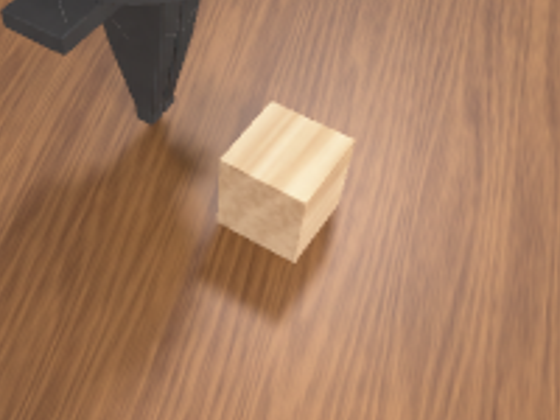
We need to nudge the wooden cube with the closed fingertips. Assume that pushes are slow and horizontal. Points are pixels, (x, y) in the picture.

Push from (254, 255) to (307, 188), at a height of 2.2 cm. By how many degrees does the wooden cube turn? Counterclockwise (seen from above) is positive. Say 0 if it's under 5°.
29
